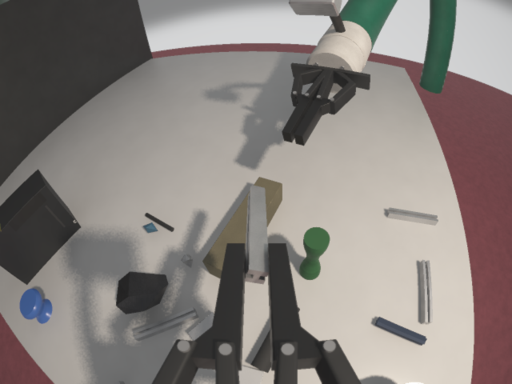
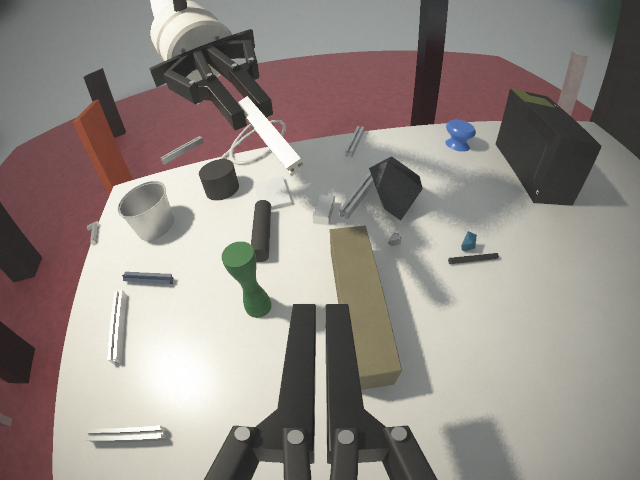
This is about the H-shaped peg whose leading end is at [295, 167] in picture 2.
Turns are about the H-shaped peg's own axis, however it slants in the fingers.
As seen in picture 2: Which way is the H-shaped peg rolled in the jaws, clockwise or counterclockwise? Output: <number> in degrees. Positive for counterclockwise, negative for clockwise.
15
